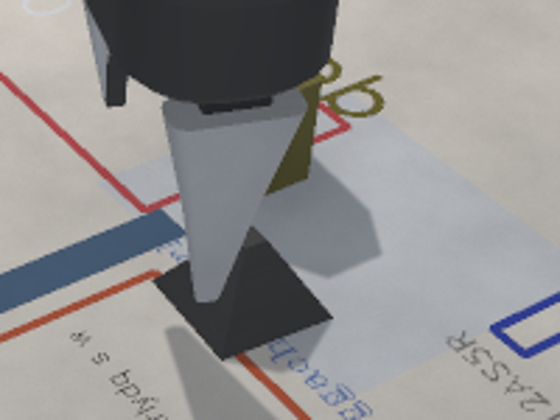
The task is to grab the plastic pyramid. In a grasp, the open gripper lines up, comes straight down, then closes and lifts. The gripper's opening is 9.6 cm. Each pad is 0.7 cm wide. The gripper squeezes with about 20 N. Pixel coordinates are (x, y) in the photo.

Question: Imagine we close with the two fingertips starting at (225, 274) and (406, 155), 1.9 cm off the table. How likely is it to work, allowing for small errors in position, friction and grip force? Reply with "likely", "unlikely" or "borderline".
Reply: borderline
